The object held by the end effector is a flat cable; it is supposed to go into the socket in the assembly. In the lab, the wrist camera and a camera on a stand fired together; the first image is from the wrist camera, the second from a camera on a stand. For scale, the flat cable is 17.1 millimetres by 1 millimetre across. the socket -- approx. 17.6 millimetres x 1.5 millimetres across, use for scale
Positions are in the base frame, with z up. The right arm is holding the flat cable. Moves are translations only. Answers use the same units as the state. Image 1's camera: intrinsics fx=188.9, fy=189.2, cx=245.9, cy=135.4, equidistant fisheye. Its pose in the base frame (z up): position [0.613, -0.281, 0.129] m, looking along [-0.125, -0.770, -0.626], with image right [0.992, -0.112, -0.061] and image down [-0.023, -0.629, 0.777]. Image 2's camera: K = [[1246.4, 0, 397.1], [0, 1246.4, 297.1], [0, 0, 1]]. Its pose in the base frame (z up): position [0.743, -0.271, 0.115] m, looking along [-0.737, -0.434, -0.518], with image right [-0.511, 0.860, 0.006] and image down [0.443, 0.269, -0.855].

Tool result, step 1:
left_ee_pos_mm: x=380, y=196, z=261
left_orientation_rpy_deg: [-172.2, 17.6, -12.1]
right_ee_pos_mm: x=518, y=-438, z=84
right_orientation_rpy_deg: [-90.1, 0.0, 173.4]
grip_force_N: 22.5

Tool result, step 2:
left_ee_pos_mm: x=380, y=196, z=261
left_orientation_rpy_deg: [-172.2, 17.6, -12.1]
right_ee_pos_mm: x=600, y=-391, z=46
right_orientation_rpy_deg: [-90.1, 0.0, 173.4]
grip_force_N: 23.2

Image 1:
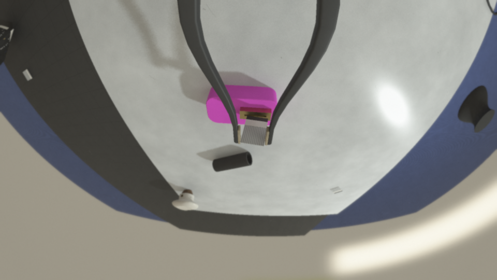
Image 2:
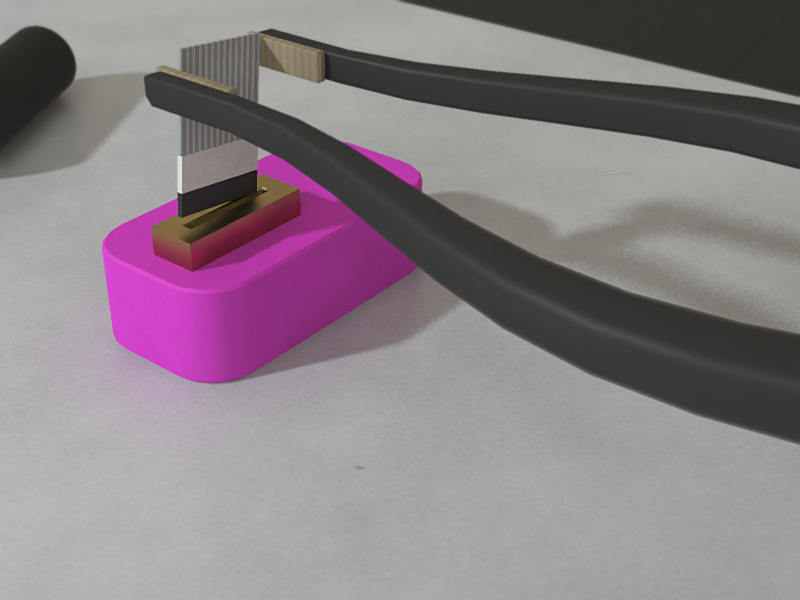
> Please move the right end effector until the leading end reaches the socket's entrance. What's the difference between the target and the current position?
x=-2, y=0, z=-1
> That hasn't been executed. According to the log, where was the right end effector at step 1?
x=518, y=-438, z=84
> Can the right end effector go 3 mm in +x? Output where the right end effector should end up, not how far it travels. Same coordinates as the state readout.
x=603, y=-391, z=46
